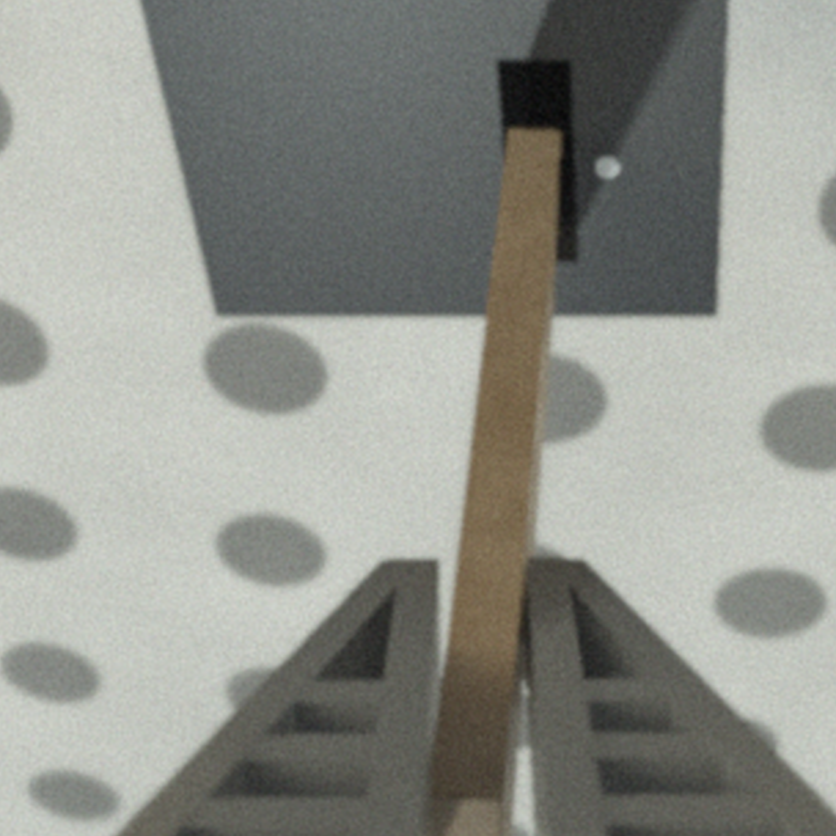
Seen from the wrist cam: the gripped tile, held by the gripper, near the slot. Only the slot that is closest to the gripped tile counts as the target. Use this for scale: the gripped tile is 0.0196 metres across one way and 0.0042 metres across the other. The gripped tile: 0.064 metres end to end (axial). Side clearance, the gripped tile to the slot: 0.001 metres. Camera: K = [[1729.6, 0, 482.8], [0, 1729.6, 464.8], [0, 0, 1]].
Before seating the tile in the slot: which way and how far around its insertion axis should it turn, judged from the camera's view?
counterclockwise 3.9°
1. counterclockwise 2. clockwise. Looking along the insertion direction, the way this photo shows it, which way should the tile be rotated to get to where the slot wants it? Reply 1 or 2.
1
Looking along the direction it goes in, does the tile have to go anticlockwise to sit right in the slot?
Yes
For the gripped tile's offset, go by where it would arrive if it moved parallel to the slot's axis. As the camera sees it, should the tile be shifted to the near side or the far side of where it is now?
the near side
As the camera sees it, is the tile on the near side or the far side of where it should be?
the far side
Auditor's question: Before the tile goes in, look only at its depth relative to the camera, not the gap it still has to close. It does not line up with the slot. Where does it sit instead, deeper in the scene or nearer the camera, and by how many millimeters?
Deeper in the scene, 2.1 mm
